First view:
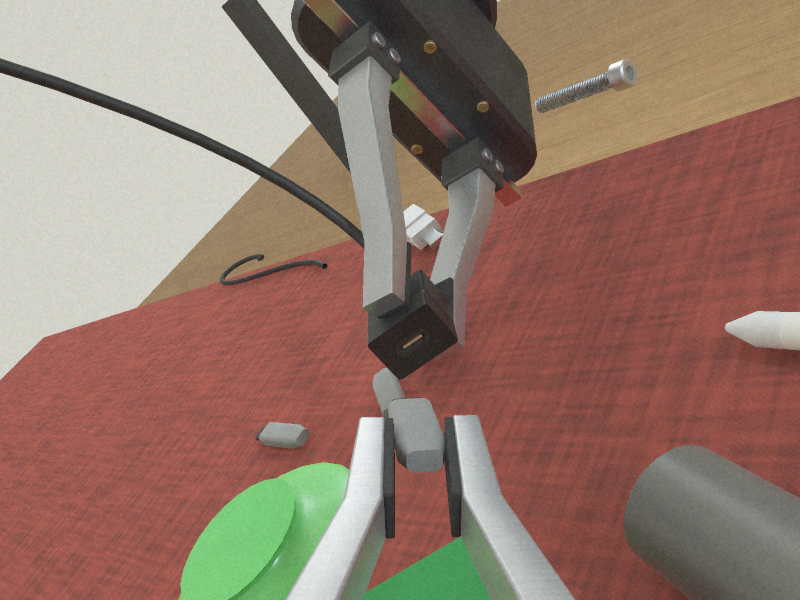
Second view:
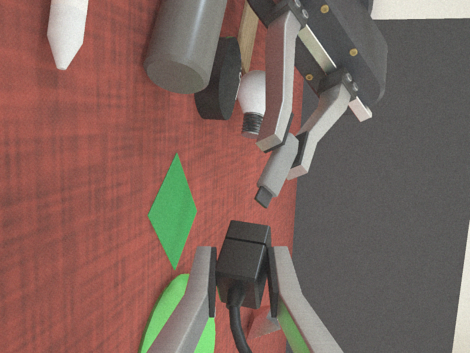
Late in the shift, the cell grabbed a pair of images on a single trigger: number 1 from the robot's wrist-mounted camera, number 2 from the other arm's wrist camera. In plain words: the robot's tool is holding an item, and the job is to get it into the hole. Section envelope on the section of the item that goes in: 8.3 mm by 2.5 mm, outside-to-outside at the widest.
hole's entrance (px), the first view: [412, 342]
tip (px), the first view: [407, 402]
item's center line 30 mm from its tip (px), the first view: [420, 445]
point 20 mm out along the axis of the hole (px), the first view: [417, 381]
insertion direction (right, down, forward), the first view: [-0.04, -0.46, 0.89]
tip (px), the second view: [260, 203]
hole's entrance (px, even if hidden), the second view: [251, 239]
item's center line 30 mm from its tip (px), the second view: [285, 151]
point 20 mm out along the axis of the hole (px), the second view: [262, 202]
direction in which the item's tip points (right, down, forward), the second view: [-0.42, 0.80, -0.43]
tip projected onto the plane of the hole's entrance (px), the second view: [248, 245]
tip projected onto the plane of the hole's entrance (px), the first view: [402, 355]
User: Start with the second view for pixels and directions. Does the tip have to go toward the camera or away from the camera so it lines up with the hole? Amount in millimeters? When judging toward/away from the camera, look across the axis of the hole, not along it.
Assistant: toward, 5 mm
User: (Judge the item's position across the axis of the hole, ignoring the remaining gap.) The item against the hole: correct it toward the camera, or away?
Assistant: toward the camera
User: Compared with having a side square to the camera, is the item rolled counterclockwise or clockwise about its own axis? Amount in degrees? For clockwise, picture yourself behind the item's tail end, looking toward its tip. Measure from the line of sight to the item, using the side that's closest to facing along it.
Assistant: counterclockwise, 35°
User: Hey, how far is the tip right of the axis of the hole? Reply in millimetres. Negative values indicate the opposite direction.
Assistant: -1
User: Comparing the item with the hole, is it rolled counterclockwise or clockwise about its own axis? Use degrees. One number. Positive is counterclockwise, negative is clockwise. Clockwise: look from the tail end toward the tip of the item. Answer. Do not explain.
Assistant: -37
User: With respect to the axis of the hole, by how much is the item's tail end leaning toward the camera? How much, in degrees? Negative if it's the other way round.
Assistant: 15
